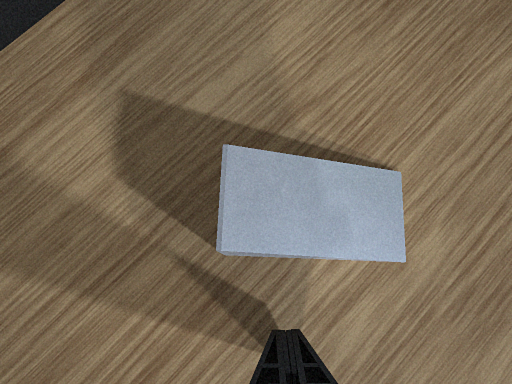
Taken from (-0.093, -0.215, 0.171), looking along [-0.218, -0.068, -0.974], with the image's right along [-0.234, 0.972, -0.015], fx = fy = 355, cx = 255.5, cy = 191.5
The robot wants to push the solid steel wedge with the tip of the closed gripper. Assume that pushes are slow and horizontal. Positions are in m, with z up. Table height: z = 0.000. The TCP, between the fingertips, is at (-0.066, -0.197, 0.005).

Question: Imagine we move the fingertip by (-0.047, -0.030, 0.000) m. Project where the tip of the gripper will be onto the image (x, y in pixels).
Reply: (246, 224)

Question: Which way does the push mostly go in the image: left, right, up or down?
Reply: up

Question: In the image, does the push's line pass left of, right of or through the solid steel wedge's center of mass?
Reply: Left of it

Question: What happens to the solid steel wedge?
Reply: It slides, and turns clockwise by about 25° (seen from above).
